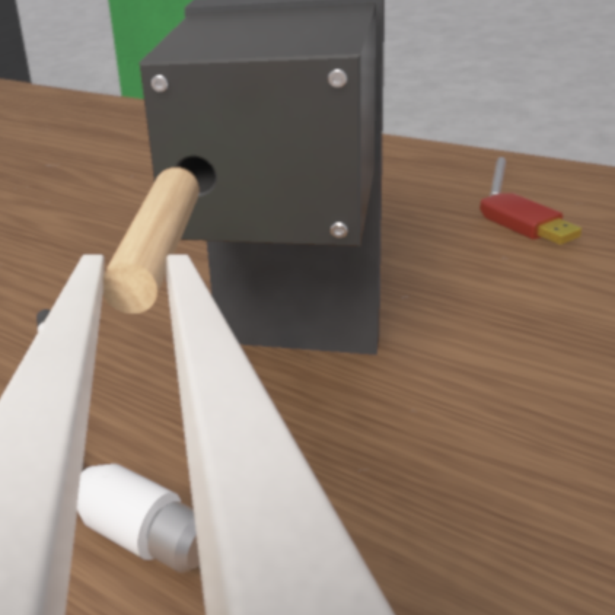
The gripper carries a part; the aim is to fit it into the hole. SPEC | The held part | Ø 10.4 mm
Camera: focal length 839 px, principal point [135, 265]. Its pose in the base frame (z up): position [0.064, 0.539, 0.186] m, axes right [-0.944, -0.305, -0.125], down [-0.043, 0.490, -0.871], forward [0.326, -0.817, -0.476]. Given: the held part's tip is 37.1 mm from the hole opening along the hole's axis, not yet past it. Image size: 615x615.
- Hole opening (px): [195, 176]
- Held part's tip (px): [176, 189]
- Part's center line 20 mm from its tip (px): [160, 223]
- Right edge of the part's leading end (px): [198, 191]
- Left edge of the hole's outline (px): [176, 173]
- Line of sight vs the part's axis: 24°
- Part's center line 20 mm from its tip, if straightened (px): [151, 228]
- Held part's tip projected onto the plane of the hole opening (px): [213, 132]

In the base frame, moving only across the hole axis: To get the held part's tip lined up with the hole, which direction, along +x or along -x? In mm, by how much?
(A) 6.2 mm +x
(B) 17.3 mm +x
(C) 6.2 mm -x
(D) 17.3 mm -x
A

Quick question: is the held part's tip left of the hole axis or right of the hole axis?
Right

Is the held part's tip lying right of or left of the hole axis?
Right

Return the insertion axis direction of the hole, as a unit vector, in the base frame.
[0.00, -1.00, 0.00]

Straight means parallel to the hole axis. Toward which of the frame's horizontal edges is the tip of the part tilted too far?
Toward the bottom edge

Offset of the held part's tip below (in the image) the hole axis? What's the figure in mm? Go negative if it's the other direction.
-13.6

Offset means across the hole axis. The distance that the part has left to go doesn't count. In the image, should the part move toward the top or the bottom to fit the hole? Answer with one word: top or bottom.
bottom

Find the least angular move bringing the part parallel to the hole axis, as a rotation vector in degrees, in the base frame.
[-3, 0, -6]

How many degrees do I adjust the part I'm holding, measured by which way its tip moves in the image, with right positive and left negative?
5°
